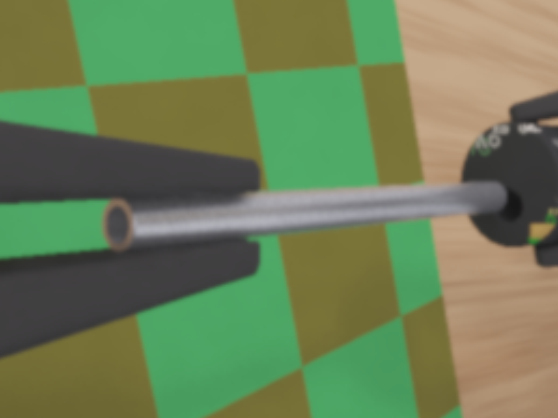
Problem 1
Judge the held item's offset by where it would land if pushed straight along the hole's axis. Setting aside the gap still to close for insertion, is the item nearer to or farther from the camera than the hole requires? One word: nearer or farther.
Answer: farther
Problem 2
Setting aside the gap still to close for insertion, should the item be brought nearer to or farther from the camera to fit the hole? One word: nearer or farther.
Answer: nearer
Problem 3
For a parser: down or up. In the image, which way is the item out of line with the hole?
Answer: up
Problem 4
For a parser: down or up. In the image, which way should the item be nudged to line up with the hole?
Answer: down
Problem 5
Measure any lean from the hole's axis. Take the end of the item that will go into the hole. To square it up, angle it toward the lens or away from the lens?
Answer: Toward the lens
